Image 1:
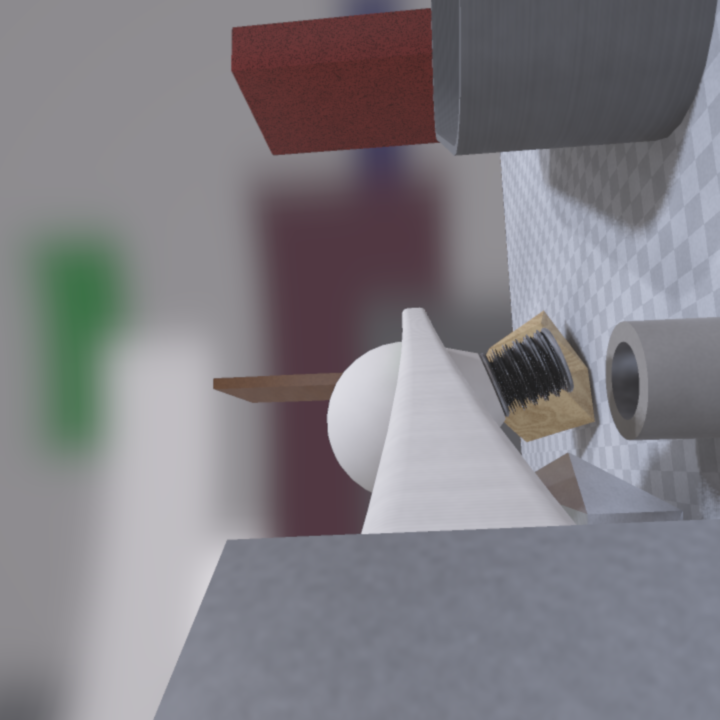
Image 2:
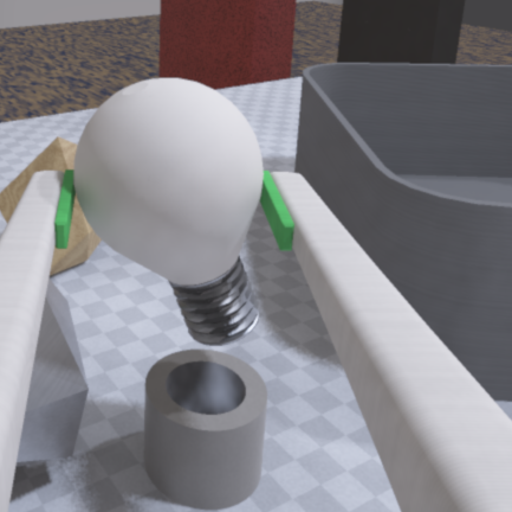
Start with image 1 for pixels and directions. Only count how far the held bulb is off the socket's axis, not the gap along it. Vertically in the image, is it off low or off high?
High
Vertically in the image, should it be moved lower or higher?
Lower
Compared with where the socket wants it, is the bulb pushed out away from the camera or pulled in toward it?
Pushed out
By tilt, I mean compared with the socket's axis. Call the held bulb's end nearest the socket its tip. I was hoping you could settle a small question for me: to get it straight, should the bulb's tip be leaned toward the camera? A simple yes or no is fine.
No
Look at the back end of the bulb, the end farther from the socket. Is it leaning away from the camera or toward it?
Away
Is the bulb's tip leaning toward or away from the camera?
It's leaning toward the camera.
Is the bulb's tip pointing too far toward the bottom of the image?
No
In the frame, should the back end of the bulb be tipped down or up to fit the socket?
up
